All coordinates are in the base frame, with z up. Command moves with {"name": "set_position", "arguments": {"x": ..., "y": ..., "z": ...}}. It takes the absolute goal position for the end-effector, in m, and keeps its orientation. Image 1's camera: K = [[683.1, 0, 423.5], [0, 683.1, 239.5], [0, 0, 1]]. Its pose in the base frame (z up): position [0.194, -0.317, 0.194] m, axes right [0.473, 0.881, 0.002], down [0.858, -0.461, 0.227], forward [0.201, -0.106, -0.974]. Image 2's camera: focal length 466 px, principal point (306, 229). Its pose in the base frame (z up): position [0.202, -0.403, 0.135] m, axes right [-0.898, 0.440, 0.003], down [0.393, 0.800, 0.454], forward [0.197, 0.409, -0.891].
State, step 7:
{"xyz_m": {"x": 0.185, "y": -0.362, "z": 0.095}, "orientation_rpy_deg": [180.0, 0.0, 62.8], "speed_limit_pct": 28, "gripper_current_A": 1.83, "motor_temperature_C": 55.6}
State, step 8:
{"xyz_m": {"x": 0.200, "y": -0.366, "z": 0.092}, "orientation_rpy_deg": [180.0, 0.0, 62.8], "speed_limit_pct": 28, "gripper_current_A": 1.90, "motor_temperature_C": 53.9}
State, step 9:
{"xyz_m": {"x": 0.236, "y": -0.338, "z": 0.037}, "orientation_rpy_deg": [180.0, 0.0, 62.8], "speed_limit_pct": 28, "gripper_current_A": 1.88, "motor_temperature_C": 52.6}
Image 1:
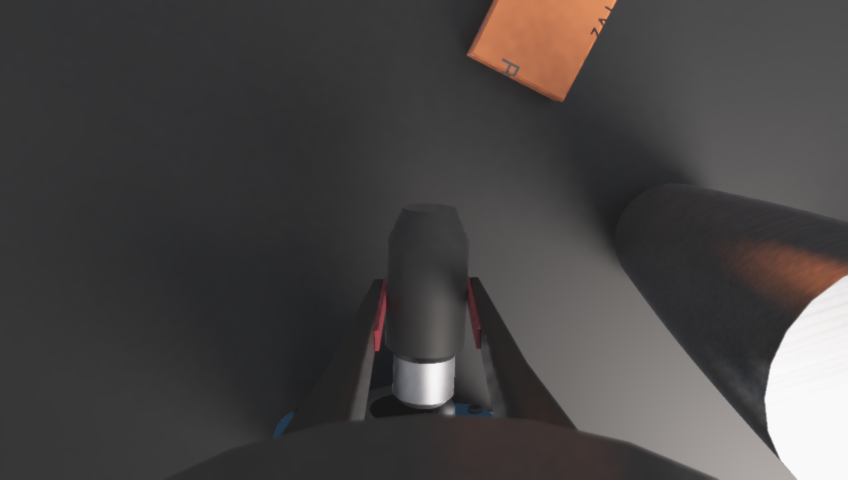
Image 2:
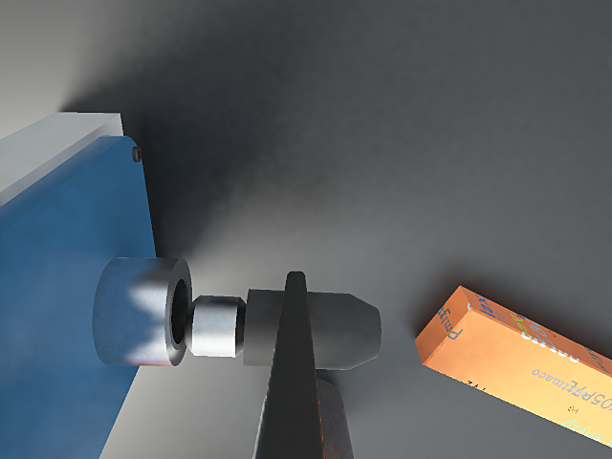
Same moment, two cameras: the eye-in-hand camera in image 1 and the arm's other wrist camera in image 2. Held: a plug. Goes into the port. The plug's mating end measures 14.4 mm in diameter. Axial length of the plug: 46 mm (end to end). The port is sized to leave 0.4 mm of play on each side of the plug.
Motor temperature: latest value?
52.6 C

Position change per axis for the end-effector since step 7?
{"x": 0.051, "y": 0.024, "z": -0.058}

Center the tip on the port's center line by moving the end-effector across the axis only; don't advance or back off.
{"name": "set_position", "arguments": {"x": 0.234, "y": -0.342, "z": 0.038}}
